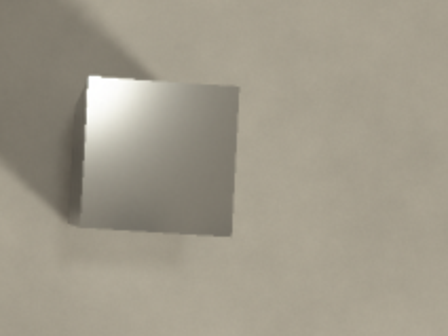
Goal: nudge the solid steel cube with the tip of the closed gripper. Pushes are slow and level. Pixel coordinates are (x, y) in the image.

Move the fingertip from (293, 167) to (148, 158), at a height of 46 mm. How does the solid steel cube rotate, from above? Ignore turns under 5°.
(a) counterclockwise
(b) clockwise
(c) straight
c
